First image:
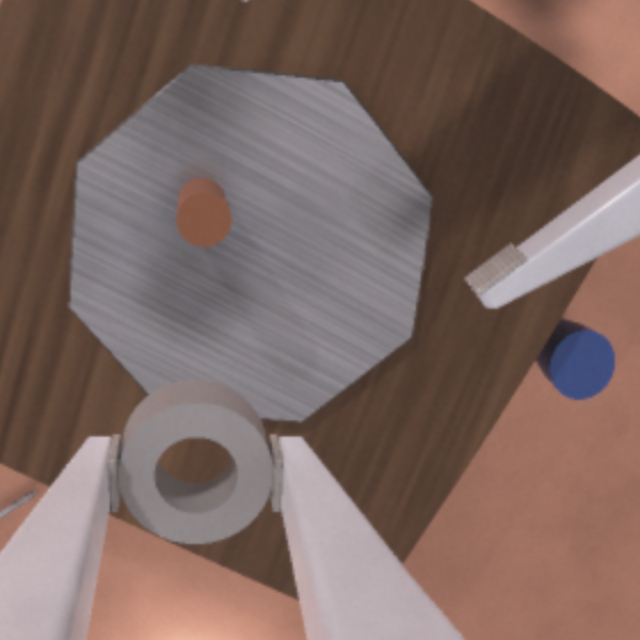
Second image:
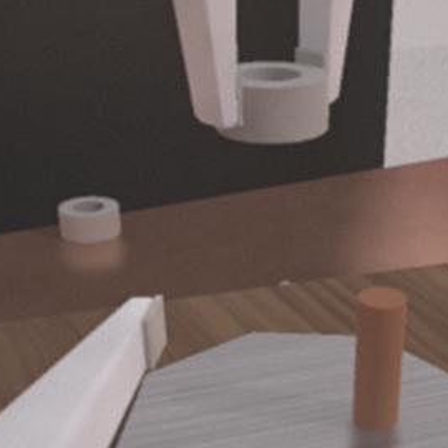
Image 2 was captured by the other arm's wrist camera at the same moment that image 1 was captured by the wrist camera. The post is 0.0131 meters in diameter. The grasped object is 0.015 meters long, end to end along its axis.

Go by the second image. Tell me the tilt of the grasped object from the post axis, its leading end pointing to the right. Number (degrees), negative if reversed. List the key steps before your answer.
Leading end at [272, 127]
10 mm back along its center line: [271, 91]
If it were straight, that would be at [272, 91]
The difference has a component of 0.7 px to the left
At about 3.69 px/mm, that's 0.7 / 3.69 = 0.2 mm
Its tail end leans asin(0.2 / 10) = 1° that way, so its leading end points to the right
=> 1
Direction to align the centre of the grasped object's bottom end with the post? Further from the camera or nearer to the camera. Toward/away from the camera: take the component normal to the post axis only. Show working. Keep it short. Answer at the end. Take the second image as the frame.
Leading end at [272, 127], post at [382, 297]
Gap along the axis ≈ 36.4 mm
Pushed straight on, it lands at [272, 249]
Its miss has a component of 45.3 px further from the camera
Scale that way ≈ 1.48 px/mm
Offset = 45.3 / 1.48 = 30.6 mm
=> Nearer
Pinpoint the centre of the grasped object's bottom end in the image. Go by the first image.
[194, 447]
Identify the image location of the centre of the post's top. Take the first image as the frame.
[203, 219]
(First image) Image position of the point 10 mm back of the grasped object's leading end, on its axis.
[195, 466]
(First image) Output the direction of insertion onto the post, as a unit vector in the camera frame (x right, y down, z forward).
[0.00, -0.38, 0.92]
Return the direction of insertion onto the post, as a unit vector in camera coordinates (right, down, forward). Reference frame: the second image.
[-0.04, 0.89, 0.46]
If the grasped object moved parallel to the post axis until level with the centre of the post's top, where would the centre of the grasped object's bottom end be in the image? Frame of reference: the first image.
[193, 393]
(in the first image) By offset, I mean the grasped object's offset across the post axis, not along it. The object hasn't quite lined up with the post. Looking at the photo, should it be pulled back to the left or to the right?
It should be pulled back to the right.
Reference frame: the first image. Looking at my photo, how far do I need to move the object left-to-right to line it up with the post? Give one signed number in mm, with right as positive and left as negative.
+2.4 mm
